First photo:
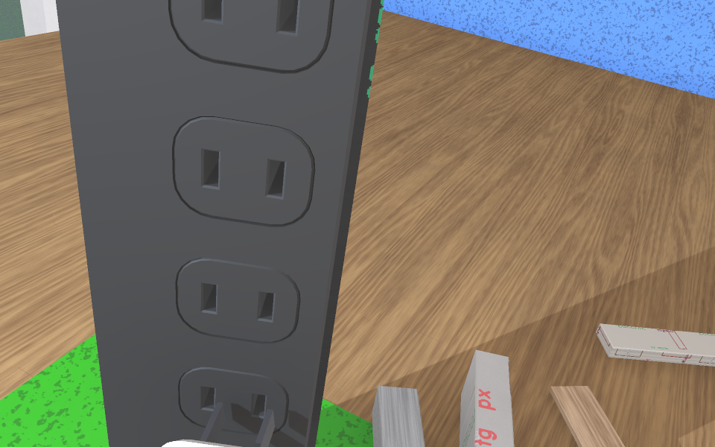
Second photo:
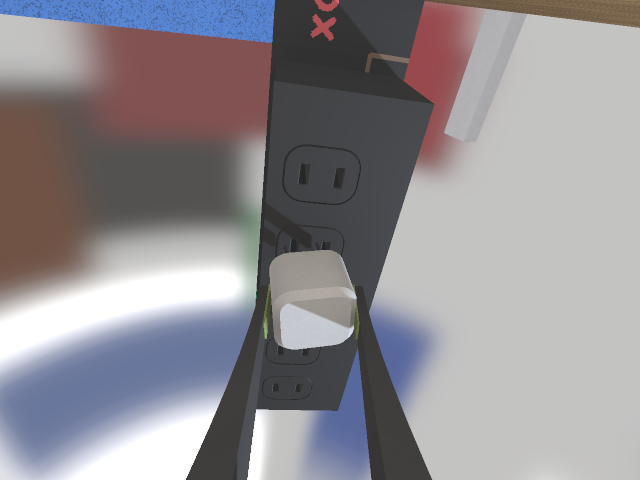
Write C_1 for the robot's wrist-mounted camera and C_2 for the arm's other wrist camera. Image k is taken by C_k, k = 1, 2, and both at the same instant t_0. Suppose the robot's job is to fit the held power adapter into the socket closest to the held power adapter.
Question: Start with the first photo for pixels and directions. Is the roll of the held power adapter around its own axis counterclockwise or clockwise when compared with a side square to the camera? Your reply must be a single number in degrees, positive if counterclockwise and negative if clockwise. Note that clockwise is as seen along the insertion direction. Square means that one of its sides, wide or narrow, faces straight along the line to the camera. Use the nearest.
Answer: 19.3
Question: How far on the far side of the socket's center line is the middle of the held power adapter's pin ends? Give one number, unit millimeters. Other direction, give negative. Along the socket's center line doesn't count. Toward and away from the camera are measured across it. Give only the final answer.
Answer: 0.0
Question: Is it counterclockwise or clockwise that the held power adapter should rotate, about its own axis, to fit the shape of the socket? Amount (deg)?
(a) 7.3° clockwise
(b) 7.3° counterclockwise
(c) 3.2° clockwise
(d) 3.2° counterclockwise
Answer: a
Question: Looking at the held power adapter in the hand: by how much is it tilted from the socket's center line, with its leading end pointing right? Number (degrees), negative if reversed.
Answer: 4.7
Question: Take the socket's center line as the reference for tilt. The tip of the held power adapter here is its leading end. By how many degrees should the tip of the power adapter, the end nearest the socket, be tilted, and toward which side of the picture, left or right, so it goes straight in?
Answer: 4.7° to the left
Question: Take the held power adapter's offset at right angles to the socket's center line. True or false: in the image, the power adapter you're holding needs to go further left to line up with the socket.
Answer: True
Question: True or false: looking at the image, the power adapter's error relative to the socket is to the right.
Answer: True
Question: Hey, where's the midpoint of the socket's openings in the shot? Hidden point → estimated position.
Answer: [233, 402]
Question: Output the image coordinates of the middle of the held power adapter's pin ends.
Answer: [246, 413]
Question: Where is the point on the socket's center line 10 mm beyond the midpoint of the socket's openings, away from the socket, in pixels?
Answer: [223, 435]
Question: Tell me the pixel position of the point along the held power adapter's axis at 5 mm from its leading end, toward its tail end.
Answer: [240, 430]
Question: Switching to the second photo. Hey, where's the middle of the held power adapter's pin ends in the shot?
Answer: [300, 249]
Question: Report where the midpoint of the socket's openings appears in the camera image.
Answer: [309, 248]
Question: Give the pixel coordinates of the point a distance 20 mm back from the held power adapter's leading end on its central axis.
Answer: [307, 281]
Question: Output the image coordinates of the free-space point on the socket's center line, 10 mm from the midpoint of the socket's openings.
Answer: [310, 263]
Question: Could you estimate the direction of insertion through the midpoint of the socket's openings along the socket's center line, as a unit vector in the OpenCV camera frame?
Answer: [-0.07, -0.56, 0.82]
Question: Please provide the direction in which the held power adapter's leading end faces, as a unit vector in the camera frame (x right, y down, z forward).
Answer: [-0.16, -0.54, 0.82]
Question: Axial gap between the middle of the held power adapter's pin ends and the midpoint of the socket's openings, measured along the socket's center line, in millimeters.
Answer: 2.2 mm
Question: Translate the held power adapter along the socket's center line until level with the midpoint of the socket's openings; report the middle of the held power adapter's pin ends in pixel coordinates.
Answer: [300, 246]
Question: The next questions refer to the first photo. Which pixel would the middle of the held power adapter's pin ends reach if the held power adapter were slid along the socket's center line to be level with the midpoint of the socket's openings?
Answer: [248, 406]
